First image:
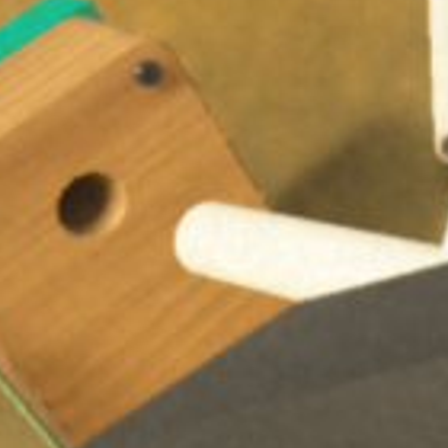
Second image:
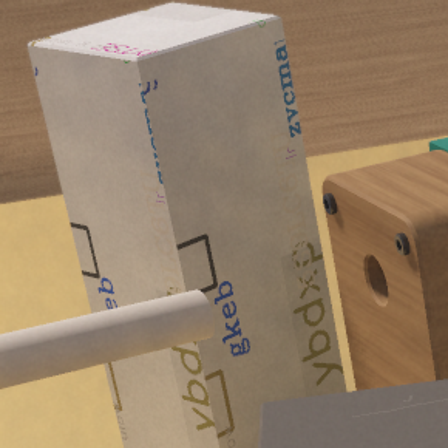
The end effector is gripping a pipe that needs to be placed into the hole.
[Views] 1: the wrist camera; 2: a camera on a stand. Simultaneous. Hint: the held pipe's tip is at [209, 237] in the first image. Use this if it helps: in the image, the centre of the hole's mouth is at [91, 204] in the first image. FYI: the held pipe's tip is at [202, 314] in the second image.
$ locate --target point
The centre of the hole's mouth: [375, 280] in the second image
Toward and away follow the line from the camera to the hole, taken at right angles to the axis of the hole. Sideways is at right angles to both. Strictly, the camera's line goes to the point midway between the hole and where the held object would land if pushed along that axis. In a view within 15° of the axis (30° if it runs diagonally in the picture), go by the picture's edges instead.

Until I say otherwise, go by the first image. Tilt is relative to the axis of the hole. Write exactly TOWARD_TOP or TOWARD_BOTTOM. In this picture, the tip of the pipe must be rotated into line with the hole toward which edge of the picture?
TOWARD_TOP
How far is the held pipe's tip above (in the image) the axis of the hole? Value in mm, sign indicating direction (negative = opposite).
3.4
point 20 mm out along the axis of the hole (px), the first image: [151, 237]
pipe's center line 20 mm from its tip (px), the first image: [299, 259]
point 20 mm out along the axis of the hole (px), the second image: [281, 305]
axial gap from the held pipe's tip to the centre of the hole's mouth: 35.9 mm
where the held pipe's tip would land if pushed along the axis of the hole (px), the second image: [378, 267]
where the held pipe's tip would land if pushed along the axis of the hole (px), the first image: [93, 178]
